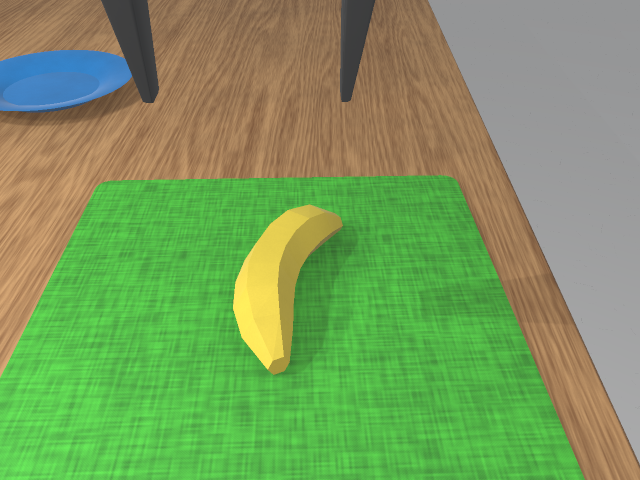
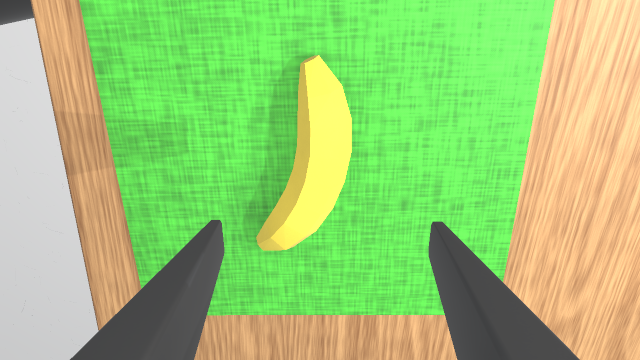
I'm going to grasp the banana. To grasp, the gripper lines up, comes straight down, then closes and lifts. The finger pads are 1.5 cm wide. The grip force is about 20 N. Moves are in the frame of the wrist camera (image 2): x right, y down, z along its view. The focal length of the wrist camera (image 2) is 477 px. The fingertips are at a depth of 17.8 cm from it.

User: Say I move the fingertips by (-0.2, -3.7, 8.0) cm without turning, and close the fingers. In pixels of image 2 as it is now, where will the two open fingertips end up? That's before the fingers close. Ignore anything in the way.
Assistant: (248, 150) and (391, 151)

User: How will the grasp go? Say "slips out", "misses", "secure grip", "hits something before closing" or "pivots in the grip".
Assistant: misses
